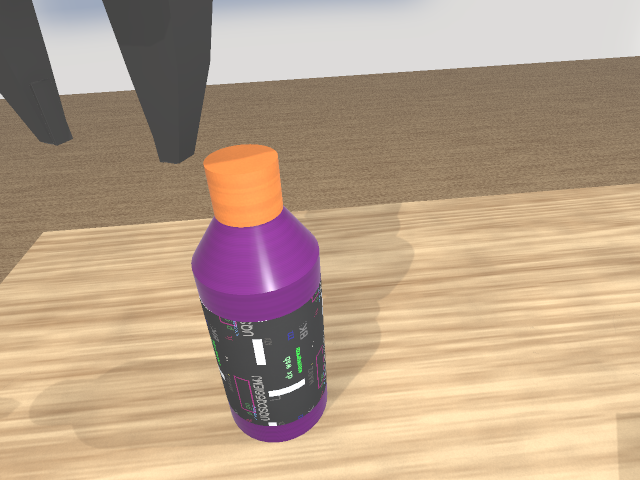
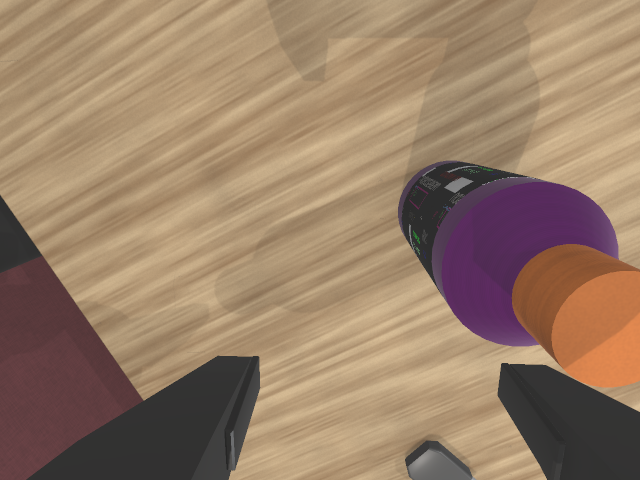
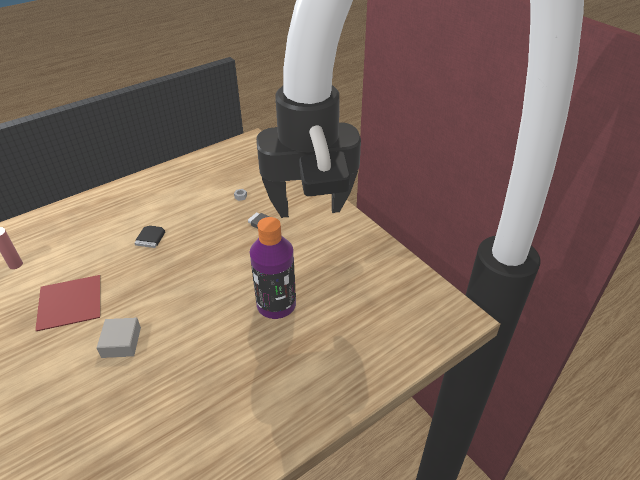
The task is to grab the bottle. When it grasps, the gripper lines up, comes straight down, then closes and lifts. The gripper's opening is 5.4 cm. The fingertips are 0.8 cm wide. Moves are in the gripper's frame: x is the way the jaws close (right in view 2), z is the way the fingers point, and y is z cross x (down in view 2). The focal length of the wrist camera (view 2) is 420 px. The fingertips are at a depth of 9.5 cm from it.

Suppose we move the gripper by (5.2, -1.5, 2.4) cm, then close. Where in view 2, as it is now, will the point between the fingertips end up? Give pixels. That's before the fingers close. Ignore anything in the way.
(565, 282)

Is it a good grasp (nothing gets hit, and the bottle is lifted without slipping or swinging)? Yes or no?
Yes
